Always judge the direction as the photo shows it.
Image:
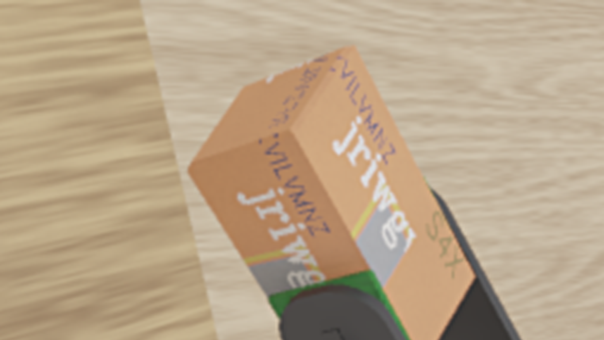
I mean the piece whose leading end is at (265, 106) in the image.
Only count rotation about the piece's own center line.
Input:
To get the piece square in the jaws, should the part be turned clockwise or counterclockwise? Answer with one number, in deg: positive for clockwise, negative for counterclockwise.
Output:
-5
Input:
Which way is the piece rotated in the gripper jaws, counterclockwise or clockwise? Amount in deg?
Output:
Clockwise, 5°
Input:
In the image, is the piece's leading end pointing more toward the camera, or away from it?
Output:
Toward
